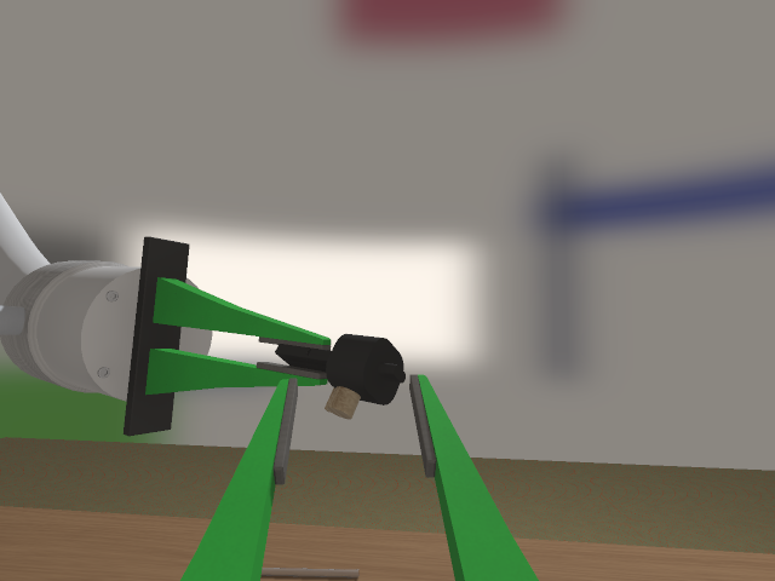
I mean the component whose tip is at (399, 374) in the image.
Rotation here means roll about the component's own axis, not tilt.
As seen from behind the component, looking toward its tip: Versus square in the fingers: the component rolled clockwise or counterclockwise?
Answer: counterclockwise

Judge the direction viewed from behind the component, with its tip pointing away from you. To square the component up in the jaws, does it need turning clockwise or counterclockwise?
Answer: clockwise

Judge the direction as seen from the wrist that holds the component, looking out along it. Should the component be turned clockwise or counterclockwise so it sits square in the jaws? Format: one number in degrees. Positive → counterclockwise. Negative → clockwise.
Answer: -31.0

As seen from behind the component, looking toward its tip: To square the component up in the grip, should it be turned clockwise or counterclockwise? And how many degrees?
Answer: 31.0° clockwise

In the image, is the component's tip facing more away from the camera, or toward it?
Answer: toward
